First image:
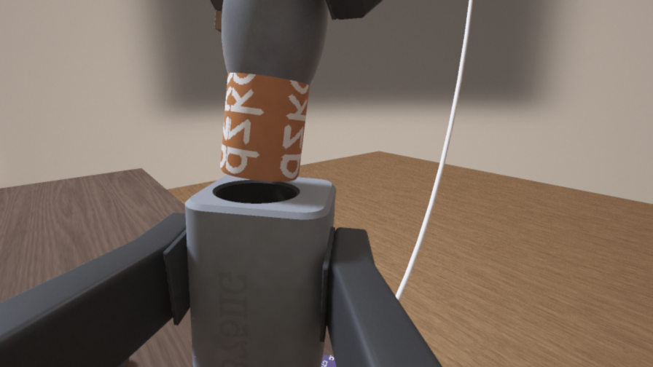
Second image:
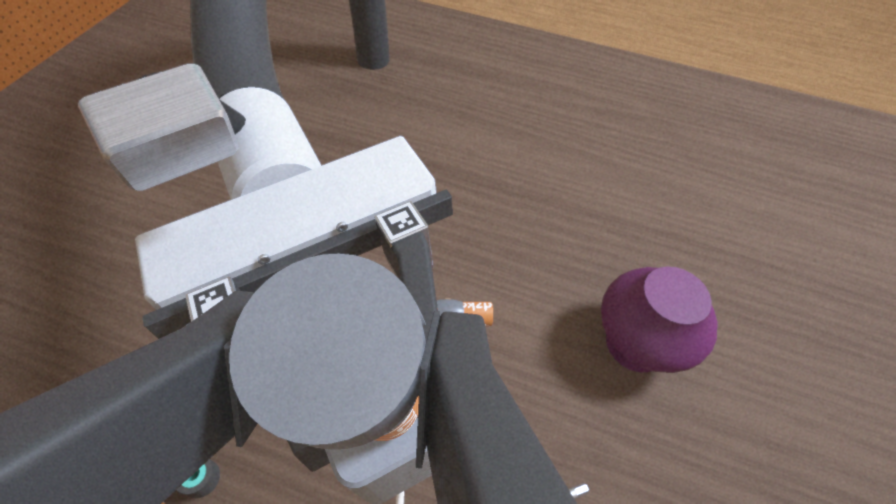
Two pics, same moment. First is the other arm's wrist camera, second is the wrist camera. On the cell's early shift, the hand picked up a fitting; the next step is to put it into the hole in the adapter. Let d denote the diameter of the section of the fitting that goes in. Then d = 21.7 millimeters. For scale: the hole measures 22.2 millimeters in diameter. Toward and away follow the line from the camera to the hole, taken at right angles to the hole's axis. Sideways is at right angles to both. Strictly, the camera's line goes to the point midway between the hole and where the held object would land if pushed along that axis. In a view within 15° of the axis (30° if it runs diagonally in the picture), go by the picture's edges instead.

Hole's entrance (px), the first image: [257, 190]
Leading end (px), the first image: [259, 174]
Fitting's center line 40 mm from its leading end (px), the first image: [275, 24]
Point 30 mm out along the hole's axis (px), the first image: [257, 78]
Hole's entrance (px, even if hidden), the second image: [383, 399]
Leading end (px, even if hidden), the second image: [384, 402]
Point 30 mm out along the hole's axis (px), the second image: [369, 367]
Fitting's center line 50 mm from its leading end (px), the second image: [351, 367]
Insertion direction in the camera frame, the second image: [0.01, 0.53, 0.85]
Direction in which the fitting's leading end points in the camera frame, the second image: [0.02, 0.42, 0.91]
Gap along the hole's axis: 4.1 mm
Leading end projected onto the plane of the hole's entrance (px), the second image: [385, 406]
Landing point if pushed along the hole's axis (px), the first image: [259, 188]
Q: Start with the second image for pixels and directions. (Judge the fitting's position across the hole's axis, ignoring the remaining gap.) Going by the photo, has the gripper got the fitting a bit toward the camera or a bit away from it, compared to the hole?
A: A bit toward the camera, 2.2 mm.
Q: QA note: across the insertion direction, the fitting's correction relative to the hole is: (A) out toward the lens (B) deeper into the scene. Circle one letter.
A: B
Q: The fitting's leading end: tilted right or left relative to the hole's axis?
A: Right
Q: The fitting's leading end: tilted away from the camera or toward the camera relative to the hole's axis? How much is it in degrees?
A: Away, 6°
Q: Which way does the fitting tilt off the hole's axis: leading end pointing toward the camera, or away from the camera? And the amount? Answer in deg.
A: Away, 6°
